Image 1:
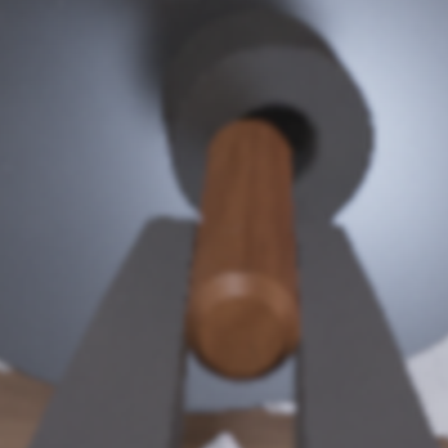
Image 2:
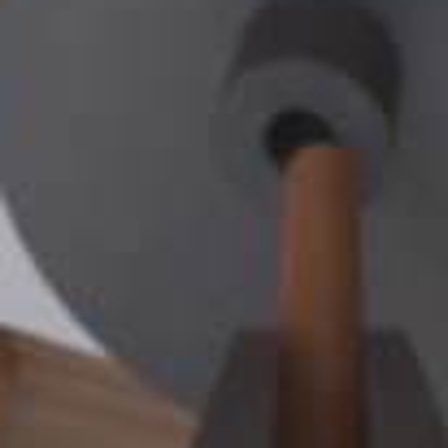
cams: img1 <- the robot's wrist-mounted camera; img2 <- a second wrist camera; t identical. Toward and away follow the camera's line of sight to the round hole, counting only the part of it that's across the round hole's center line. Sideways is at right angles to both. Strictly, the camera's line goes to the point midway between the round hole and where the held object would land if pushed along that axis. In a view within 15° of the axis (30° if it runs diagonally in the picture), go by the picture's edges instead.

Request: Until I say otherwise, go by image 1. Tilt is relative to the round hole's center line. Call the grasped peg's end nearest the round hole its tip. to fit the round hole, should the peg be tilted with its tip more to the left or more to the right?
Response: left

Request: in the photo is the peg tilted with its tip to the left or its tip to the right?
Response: right

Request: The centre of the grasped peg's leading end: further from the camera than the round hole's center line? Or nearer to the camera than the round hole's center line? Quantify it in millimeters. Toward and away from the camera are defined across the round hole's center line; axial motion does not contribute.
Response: nearer, 1.4 mm

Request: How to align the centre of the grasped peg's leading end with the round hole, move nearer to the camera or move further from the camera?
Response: further

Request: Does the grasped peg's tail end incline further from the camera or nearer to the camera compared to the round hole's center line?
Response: nearer

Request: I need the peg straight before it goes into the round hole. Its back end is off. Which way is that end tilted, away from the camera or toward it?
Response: Toward the camera.

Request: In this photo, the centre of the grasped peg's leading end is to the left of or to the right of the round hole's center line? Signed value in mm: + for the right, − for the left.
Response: -3.2

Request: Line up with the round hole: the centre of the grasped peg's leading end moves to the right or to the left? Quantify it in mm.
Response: right, 3.2 mm

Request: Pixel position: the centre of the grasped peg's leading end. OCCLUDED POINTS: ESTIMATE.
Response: (248,156)

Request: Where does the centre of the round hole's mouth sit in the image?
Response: (274,146)

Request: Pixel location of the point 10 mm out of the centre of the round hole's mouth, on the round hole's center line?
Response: (288,178)

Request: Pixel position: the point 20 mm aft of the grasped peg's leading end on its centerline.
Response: (246,214)

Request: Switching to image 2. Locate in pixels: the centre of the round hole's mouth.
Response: (300,145)

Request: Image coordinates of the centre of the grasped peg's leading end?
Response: (323,166)

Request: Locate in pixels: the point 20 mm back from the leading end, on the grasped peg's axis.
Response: (322,303)

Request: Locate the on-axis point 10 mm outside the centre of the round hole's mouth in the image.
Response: (287,201)

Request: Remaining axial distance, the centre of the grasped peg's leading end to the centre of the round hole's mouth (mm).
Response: 3.2 mm

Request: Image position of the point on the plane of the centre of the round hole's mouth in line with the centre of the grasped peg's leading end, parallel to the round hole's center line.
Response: (326,149)

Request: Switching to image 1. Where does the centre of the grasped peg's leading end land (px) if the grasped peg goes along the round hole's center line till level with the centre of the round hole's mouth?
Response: (245,146)

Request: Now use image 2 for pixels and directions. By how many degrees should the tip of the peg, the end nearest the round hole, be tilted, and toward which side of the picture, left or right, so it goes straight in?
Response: 9° to the right

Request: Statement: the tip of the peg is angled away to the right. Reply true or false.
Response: false
